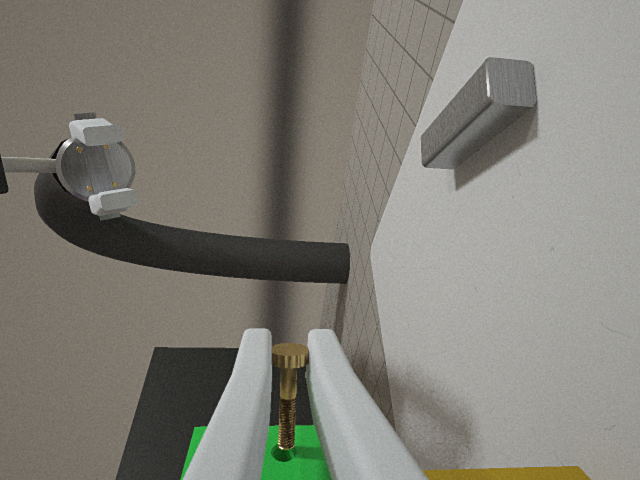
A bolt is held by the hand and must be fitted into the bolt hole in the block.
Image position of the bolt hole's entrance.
(283, 452)
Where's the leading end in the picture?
(286, 445)
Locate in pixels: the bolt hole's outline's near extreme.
(283, 460)
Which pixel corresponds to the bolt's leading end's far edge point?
(286, 441)
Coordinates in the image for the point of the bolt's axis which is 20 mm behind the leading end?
(288, 390)
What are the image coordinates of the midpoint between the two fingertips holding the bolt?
(288, 355)
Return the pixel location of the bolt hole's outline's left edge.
(273, 451)
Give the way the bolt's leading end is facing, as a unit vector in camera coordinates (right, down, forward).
[-0.04, 1.00, 0.04]
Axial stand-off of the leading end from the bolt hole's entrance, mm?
2 mm
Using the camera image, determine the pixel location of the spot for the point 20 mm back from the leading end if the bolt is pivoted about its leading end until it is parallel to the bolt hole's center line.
(289, 396)
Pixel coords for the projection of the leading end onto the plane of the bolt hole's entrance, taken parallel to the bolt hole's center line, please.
(286, 450)
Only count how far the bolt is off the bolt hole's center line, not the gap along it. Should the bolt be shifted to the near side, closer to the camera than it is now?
Yes
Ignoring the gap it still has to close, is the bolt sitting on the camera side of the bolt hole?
No
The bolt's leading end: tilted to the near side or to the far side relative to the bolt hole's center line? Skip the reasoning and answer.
Near side
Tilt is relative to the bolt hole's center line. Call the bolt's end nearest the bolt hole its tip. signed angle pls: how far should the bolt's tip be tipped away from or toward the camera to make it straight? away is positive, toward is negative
+10°
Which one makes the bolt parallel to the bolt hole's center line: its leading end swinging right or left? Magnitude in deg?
1° left
